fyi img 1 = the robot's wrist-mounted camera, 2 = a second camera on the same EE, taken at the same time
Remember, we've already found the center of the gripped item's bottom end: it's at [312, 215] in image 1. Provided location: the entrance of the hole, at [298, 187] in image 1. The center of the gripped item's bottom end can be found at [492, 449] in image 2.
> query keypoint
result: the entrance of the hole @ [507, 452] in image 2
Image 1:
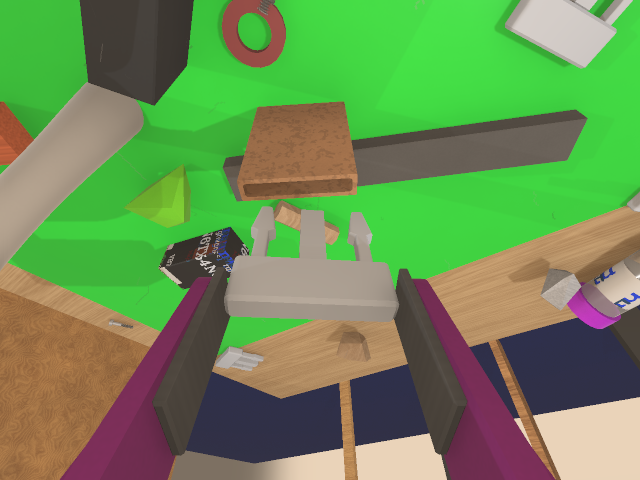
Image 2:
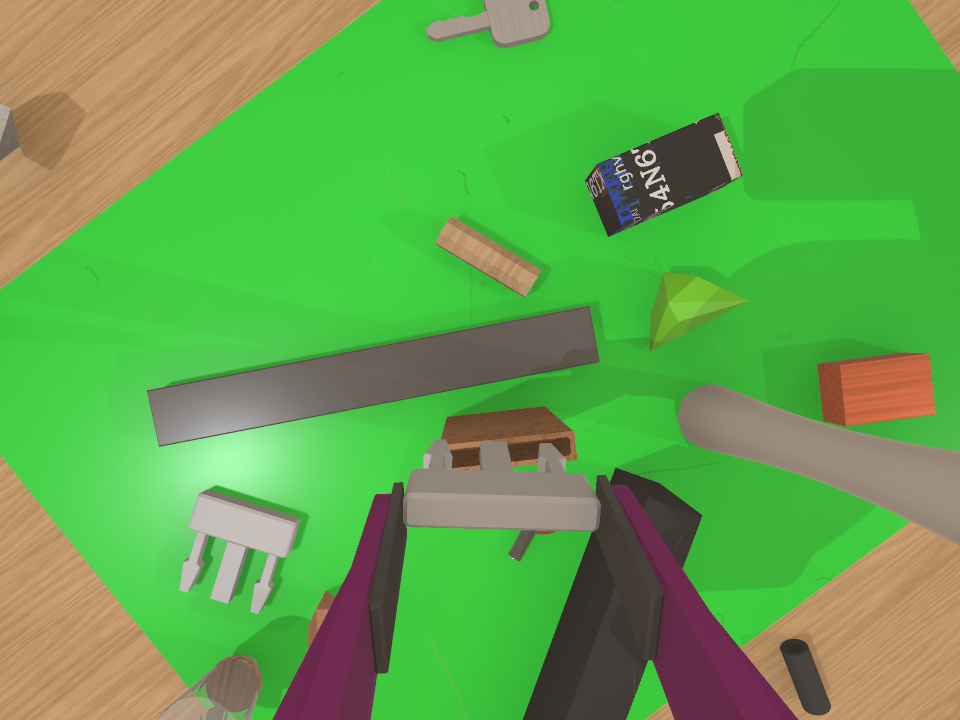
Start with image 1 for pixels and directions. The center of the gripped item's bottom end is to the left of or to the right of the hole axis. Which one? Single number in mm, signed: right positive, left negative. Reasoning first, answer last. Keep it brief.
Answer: Leading end at [312, 215], hole at [298, 187]
Gap along the axis ≈ 10.5 mm
Pushed straight in, it lands at [311, 195]
Its miss has a component of 14.0 px right
Scale that way ≈ 2.82 px/mm
Offset = 14.0 / 2.82 = 5.0 mm
Answer: 5.0

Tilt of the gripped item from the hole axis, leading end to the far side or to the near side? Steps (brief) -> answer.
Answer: Leading end at [312, 215]
30 mm back along its center line: [312, 279]
If it were straight, that would be at [312, 289]
The difference has a component of 8.7 px to the near side
At about 2.23 px/mm, that's 8.7 / 2.23 = 3.9 mm
Its back end leans asin(3.9 / 30) = 7° that way, so its leading end points to the far side
Answer: far side

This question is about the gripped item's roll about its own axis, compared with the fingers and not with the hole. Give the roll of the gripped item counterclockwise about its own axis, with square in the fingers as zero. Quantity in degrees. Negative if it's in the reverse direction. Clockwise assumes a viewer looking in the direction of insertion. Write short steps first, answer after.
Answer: Across its leading end, its midline runs from [261, 212] to [361, 218]
Square in the fingers, that would run from [262, 214] to [361, 215]
So it's rolled about 4° clockwise
Answer: -4

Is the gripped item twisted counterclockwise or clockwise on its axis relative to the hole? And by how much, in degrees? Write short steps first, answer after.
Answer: Across its leading end, its midline runs from [261, 212] to [361, 218]
Matched to the hole, that would run from [262, 218] to [361, 212]
So it's rolled about 8° clockwise
Answer: 8° clockwise
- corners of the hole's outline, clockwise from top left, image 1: [242, 184], [352, 178], [352, 191], [245, 197]
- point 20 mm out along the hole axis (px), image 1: [296, 227]
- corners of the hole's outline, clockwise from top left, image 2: [443, 450], [569, 436], [571, 455], [445, 469]
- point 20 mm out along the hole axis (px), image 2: [513, 469]
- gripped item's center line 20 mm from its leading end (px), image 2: [496, 476]
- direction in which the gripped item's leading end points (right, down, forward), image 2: [-0.02, -0.17, 0.99]
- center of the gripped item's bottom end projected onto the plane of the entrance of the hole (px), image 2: [491, 441]
